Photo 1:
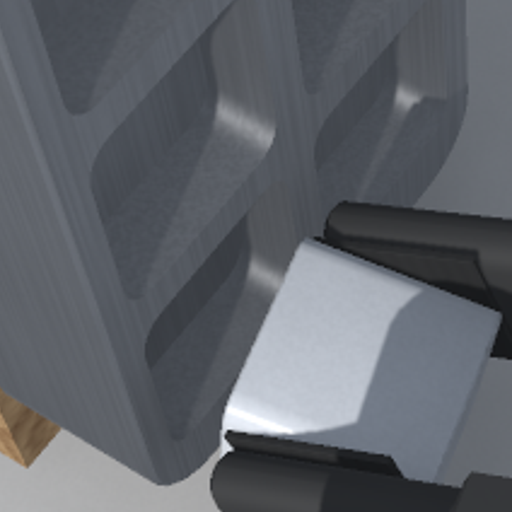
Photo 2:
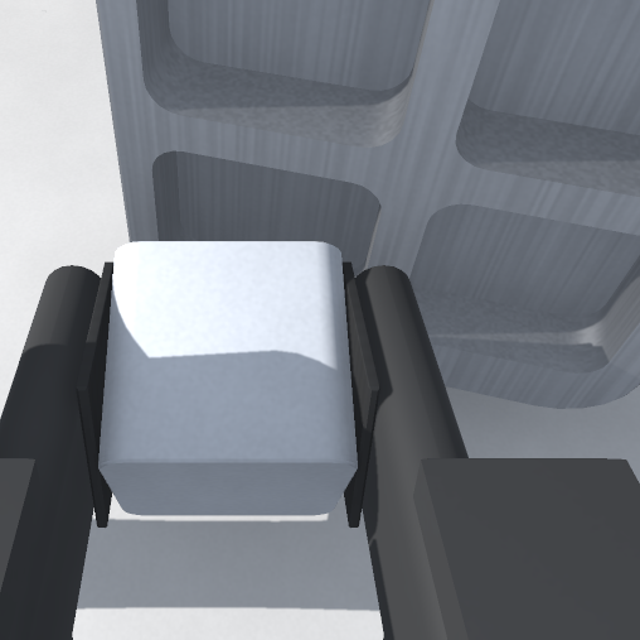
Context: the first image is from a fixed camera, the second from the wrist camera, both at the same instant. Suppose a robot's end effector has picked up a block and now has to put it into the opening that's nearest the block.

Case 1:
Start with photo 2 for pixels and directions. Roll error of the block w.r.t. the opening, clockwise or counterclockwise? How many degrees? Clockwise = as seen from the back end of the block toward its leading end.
0 degrees
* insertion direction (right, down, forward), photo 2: [0.24, -0.78, 0.58]
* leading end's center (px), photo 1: (260, 367)
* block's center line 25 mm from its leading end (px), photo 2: (228, 469)
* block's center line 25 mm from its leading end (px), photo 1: (435, 434)
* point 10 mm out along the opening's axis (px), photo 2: (244, 300)
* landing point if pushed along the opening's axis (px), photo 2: (239, 255)

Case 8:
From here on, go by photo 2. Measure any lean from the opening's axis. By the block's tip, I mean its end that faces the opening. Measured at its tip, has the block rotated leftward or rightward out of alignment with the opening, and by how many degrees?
Leftward, 15°

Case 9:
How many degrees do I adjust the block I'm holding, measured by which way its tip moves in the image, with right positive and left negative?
15°
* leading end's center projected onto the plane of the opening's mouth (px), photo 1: (218, 342)

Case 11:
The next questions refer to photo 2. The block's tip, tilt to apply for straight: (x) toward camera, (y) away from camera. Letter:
y

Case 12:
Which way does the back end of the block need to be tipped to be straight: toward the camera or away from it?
The back end needs to be tipped toward the camera.
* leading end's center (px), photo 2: (228, 293)
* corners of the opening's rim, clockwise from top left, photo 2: (149, 145), (387, 189), (352, 327), (163, 287)
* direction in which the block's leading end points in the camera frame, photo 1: [-0.93, -0.36, -0.06]
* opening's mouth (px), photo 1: (228, 313)
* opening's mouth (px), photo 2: (260, 244)

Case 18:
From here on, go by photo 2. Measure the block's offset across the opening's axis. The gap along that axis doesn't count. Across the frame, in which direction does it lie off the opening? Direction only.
left

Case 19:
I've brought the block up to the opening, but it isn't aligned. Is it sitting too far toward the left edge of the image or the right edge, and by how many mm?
The left edge, 2.4 mm
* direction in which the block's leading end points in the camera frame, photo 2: [0.00, -0.89, 0.46]

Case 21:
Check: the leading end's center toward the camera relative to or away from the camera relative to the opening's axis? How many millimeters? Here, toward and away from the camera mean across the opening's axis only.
away, 3.8 mm

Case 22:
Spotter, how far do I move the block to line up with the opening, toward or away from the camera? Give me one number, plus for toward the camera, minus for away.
+3.8 mm

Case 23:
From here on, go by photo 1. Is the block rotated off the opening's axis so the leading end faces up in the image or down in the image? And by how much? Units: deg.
down, 9 degrees

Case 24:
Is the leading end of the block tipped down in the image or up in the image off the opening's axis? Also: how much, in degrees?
down, 9 degrees
